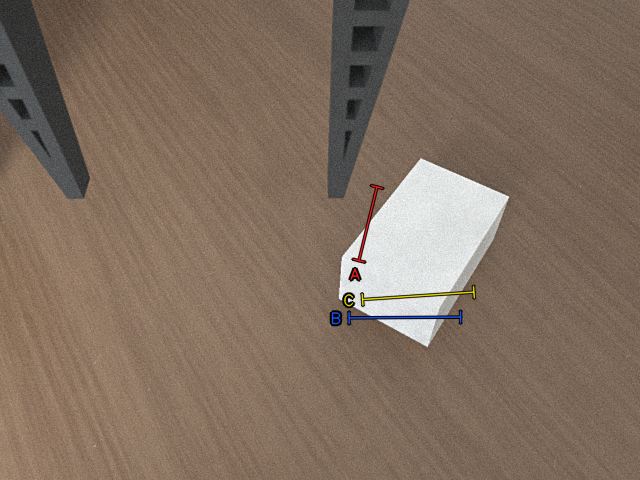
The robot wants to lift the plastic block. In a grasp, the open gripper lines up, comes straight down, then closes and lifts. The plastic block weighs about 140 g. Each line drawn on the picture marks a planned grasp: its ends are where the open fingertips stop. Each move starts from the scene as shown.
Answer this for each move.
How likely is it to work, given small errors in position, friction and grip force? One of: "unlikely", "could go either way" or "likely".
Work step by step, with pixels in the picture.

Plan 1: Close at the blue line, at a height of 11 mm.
Open fingertips: (349, 317) and (460, 317)
Way in: clear.
The fingers overlap it by 25 mm from their tips.
They meet a corner or a slope.
That's too steep for friction to hold.
Answer: unlikely

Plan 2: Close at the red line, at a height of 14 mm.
Open fingertips: (358, 260) and (376, 186)
Way in: a finger hits the plastic block at (367, 240).
Answer: unlikely
